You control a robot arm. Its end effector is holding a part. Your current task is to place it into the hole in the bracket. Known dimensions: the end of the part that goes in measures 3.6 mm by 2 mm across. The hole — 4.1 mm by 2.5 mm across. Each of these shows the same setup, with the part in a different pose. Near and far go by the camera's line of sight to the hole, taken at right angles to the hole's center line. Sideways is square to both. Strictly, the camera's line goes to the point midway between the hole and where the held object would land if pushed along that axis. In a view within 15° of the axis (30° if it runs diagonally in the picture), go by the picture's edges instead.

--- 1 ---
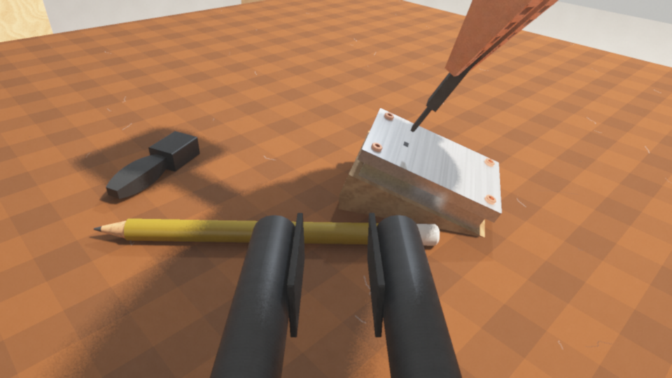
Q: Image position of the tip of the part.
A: (411, 130)

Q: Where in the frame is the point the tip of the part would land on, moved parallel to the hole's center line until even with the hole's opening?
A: (402, 148)

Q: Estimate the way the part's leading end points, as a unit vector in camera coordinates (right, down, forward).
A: [-0.47, 0.63, 0.62]

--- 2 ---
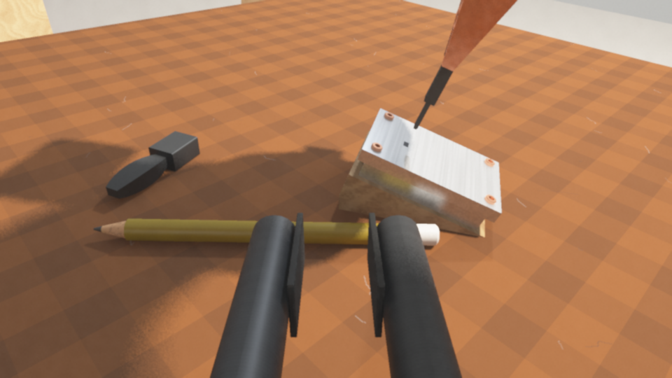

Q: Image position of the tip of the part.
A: (415, 127)

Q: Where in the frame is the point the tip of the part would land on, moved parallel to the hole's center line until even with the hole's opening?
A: (406, 144)

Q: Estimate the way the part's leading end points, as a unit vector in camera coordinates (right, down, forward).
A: [-0.33, 0.73, 0.60]

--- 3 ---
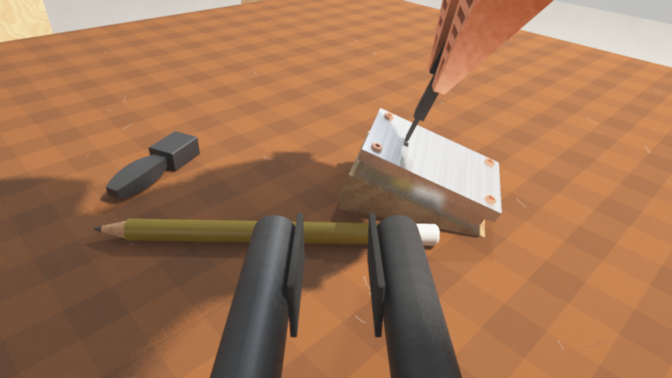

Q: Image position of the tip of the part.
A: (406, 139)

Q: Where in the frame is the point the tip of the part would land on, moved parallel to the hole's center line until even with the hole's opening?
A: (406, 140)

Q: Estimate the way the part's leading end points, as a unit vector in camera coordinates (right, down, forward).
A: [-0.29, 0.67, 0.68]

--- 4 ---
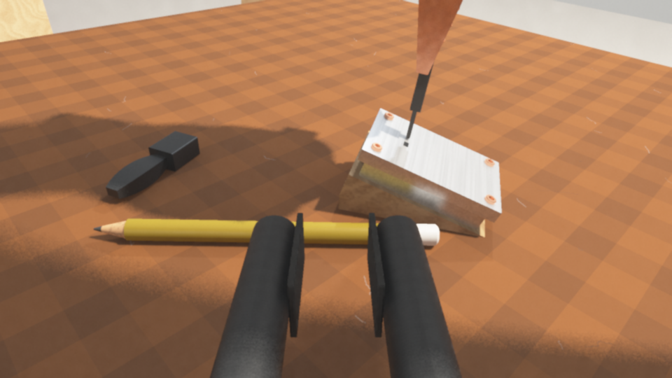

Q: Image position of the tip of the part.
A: (407, 137)

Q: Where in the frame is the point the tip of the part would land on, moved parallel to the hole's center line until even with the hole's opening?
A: (407, 138)

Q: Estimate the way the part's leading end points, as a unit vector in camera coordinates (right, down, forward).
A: [-0.16, 0.85, 0.51]

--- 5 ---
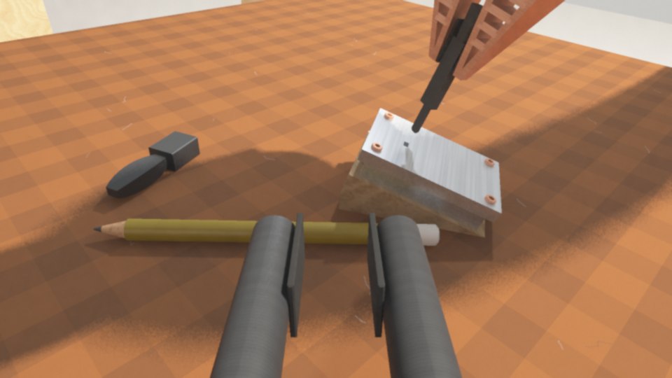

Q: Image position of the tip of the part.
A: (413, 131)

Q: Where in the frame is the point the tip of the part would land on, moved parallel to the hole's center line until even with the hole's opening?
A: (408, 141)

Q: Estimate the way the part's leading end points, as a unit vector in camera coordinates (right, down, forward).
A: [-0.33, 0.73, 0.60]

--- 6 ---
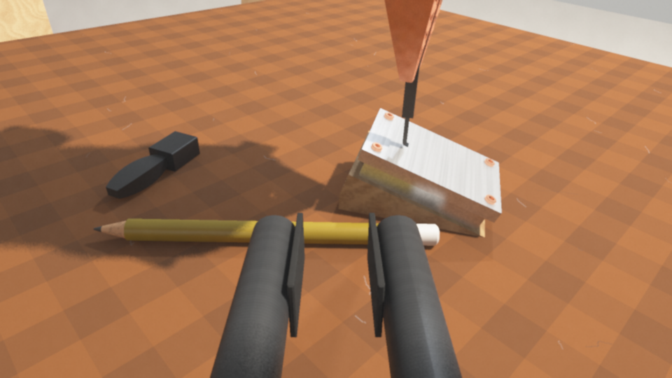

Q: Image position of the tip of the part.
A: (404, 143)

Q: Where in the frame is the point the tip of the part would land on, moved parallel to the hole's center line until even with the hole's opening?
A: (402, 146)

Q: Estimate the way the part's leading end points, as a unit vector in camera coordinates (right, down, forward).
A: [-0.01, 0.81, 0.59]
